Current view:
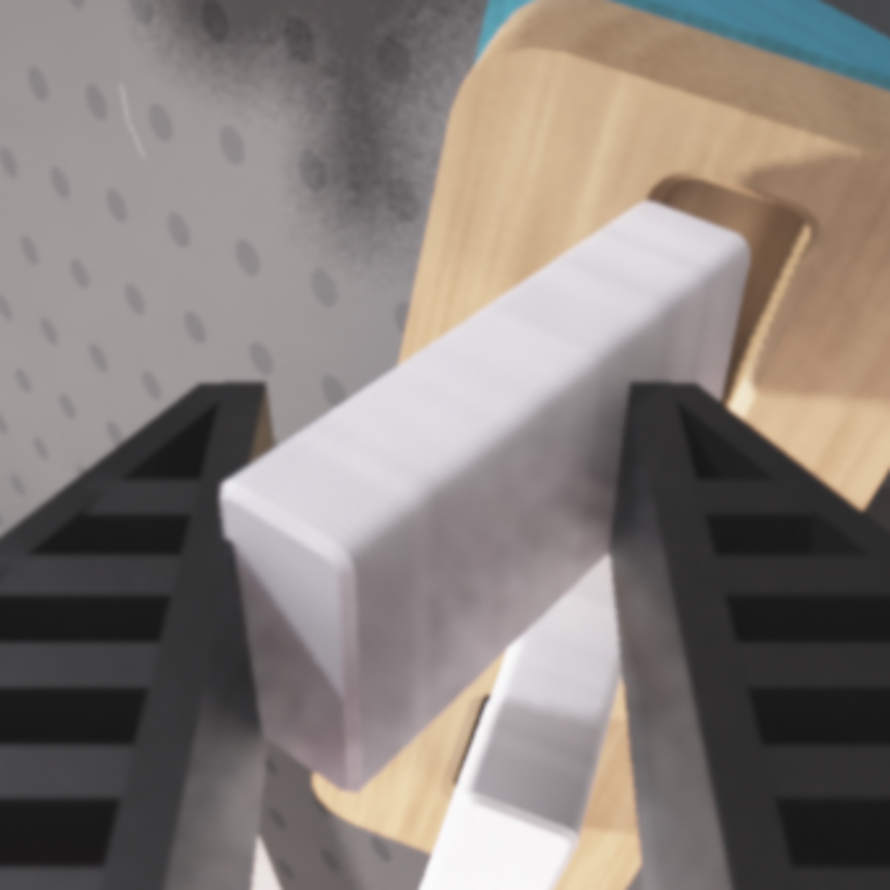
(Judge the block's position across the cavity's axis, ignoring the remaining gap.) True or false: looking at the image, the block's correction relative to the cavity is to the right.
True
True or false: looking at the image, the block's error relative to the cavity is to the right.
False
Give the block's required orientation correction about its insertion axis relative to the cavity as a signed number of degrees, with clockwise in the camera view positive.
10.8°
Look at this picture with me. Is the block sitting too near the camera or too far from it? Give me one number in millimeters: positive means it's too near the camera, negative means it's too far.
+1.5 mm
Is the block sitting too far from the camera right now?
No
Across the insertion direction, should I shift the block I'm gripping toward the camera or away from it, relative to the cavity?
I should shift it away from the camera.
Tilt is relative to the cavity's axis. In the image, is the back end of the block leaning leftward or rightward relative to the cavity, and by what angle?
Leftward, 21.8°
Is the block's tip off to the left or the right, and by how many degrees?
The right, 21.8°
